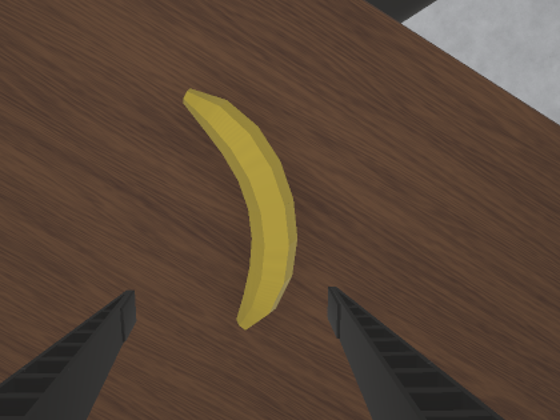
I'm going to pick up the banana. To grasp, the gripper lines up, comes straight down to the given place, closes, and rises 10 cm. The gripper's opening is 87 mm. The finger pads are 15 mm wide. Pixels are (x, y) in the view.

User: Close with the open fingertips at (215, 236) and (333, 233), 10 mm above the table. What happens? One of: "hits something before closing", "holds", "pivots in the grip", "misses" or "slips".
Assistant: holds
